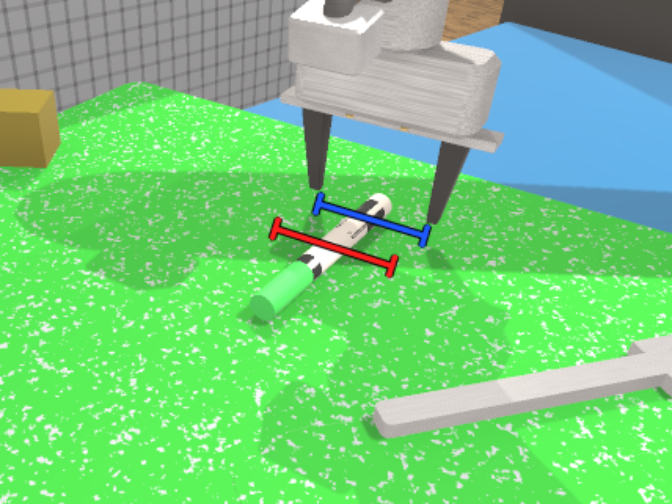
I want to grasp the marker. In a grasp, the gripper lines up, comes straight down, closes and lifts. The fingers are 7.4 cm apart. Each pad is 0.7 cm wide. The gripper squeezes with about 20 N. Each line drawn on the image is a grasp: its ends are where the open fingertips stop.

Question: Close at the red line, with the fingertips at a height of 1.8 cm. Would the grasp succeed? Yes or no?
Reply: No
